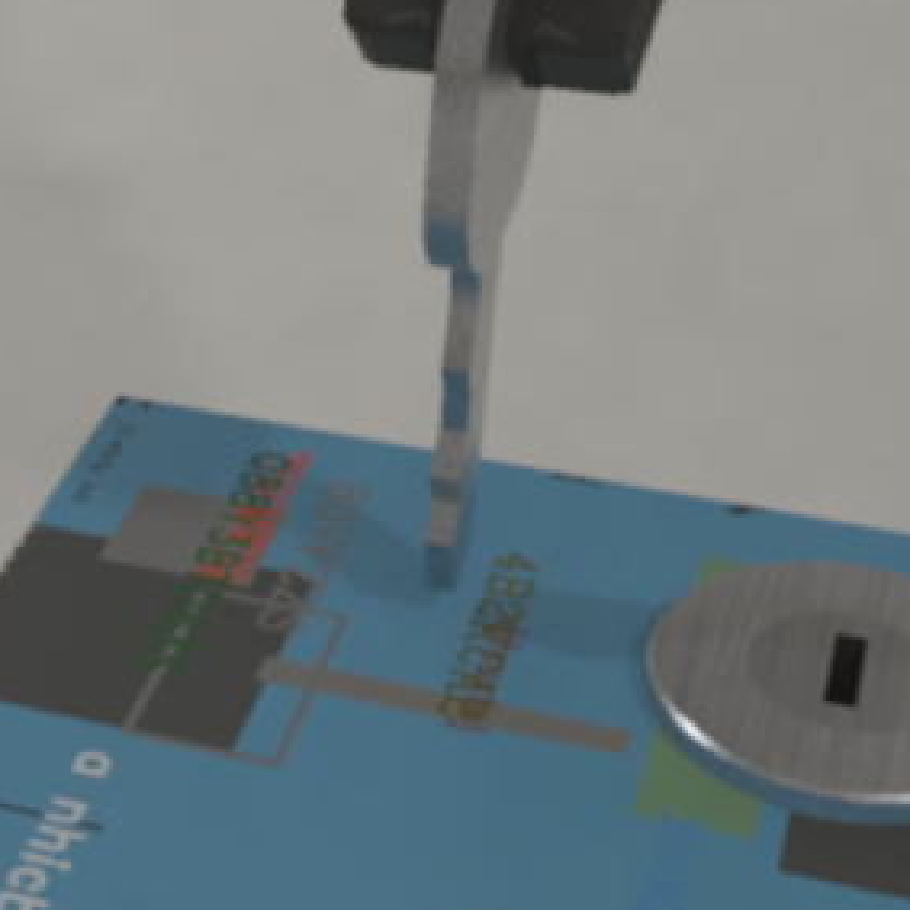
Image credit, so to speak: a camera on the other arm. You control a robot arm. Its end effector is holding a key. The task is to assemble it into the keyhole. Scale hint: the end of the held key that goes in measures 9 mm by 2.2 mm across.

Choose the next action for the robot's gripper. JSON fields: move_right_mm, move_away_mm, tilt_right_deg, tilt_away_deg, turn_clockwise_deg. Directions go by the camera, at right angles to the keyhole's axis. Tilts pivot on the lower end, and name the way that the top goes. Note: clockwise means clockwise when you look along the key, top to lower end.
{"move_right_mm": 31.8, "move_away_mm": -4.0, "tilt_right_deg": 0, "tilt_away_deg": -3, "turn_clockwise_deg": 0}
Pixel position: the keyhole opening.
(845, 670)
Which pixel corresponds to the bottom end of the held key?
(443, 581)
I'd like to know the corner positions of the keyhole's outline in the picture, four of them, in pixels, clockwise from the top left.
(835, 633), (868, 639), (856, 709), (822, 702)
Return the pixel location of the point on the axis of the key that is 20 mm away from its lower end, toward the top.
(464, 364)
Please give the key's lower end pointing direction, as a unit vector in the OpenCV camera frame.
[0.00, 0.84, 0.54]
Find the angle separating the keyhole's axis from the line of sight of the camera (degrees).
54
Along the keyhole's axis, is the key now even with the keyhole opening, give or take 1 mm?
Yes
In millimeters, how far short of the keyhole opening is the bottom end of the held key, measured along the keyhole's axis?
0 mm
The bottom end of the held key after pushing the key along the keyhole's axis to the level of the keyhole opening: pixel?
(443, 584)
